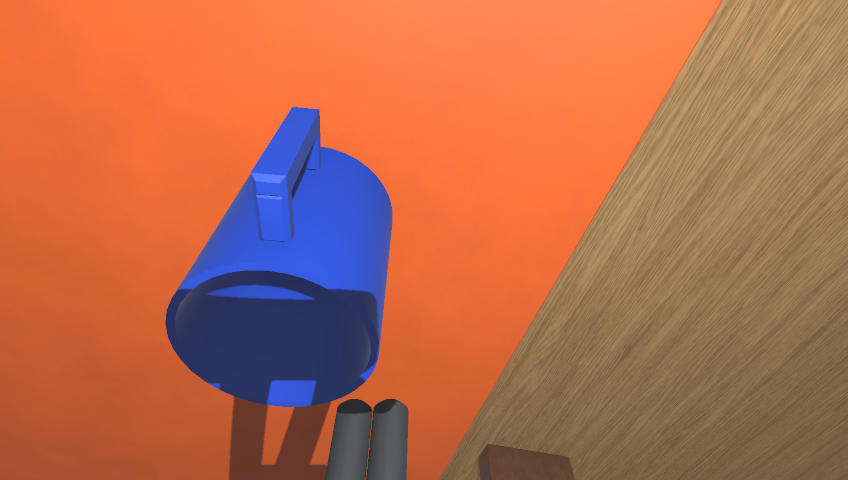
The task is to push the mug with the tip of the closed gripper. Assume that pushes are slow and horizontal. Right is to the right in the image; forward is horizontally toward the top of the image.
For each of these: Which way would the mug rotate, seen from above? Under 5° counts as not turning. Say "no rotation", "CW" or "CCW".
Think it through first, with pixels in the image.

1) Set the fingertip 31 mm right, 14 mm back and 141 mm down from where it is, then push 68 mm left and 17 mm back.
Center of mass: [303, 249]
Path: [459, 184] to [330, 213]
The line of the push goes through the center of mass.
That leaves almost no lever to turn it.
Answer: no rotation
